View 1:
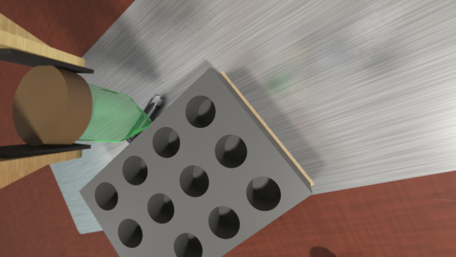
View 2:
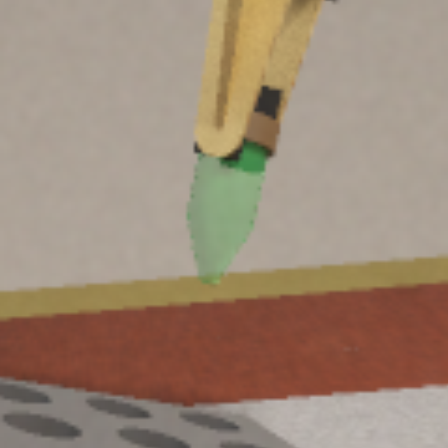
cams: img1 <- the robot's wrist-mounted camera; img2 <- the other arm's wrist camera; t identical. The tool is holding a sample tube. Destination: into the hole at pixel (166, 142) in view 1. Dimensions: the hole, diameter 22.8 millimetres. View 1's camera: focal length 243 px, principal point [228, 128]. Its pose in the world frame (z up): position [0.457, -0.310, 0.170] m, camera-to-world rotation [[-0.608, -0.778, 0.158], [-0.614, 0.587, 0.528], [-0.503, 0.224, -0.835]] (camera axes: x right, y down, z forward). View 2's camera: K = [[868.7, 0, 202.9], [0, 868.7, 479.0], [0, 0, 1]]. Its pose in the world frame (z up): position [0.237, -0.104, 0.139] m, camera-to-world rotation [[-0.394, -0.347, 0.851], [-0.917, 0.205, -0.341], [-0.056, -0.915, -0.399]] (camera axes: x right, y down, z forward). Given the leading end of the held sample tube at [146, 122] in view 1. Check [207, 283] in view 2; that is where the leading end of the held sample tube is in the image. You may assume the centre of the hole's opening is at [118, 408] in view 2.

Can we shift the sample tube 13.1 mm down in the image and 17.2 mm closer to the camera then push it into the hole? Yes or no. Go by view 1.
No. That move goes the wrong way. Tilt the sample tube's back end 7° down in the image and 4° closer to the camera, pivoting on its leading end. Move the sample tube 13.1 mm down in the image and 17.2 mm farther from the camera. Then guide it straight in.
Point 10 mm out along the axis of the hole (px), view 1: [158, 143]
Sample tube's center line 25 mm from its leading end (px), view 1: [109, 116]
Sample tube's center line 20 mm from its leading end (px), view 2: [219, 223]
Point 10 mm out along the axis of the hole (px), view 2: [124, 379]
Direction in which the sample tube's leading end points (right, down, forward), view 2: [-0.20, 0.97, 0.15]
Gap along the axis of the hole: 46.4 mm
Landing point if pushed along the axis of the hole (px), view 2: [175, 415]
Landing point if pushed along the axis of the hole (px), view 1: [186, 122]
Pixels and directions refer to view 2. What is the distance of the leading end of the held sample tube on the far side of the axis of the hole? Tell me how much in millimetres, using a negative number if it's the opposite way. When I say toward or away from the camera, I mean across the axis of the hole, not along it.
9.5
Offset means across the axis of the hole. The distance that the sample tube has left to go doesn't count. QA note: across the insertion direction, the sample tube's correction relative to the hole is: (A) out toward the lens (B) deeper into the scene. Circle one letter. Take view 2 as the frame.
A
